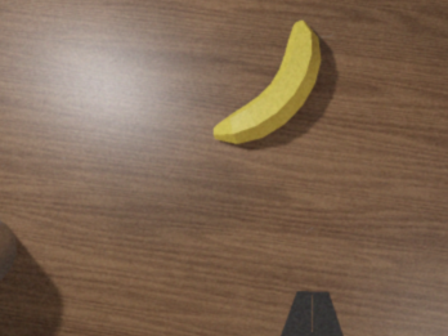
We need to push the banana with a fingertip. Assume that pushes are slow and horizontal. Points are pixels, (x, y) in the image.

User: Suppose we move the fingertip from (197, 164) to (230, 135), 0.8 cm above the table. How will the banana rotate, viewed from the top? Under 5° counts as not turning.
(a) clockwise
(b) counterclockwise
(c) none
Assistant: c
